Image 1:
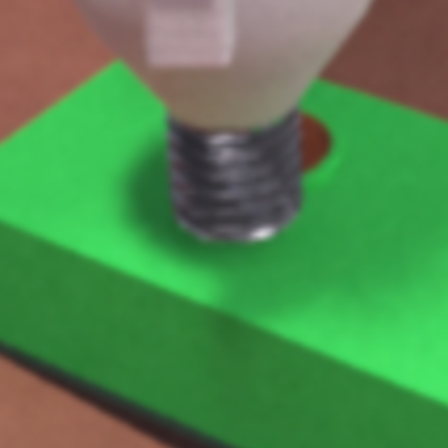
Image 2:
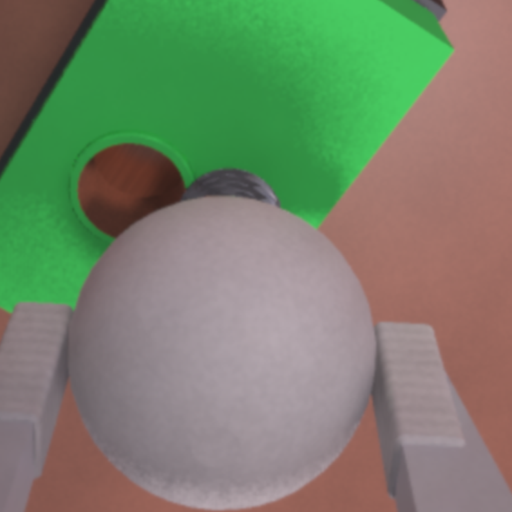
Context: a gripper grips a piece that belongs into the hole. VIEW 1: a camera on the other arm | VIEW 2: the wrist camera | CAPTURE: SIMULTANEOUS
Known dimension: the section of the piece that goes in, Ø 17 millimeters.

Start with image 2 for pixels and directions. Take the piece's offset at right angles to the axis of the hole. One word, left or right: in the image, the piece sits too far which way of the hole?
right

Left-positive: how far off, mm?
-16.2 mm
